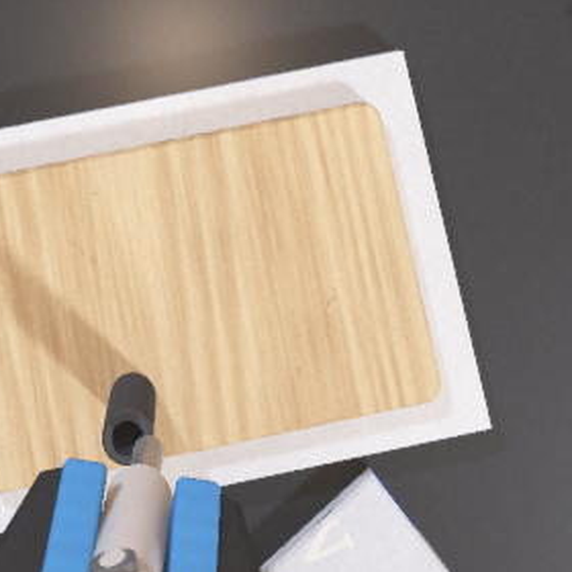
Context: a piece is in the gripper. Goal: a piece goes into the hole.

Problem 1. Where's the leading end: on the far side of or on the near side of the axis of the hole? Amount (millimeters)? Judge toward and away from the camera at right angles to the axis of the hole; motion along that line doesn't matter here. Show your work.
Leading end at x=148, y=451, hole at x=127, y=438
Gap along the axis ≈ 2.9 mm
Pushed straight in, it lands at x=148, y=441
Its miss has a component of 0.9 px to the far side
Scale that way ≈ 7.58 px/mm
Offset = 0.9 / 7.58 = 0.1 mm
=> 0.1 mm to the far side
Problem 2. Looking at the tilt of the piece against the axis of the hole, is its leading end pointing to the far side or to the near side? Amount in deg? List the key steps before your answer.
If it were straight, the piece would be seen about 23° from end-on
It's seen about 23° from end-on
Its back end leans 23 - 23 = 0°
=> 0°
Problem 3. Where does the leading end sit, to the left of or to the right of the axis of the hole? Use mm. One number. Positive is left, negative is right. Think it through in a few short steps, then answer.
Leading end at x=148, y=451, hole at x=127, y=438
Gap along the axis ≈ 2.9 mm
Pushed straight in, it lands at x=148, y=441
Its miss has a component of 21.7 px right
Scale that way ≈ 6.89 px/mm
Offset = 21.7 / 6.89 = 3.1 mm
=> -3.1
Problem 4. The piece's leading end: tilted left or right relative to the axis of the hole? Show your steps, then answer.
Leading end at x=148, y=451
20 mm back along its center line: x=134, y=528
If it were straight, that would be at x=142, y=528
The difference has a component of 7.9 px left
At about 8.39 px/mm, that's 7.9 / 8.39 = 0.9 mm
Its back end leans asin(0.9 / 20) = 3° that way, so its leading end points right
=> right
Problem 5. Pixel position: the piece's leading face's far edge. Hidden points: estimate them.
x=146, y=467
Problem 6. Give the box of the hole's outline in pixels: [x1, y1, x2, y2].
[111, 420, 143, 456]
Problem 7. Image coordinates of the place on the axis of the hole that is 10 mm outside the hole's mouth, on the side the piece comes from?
x=123, y=472
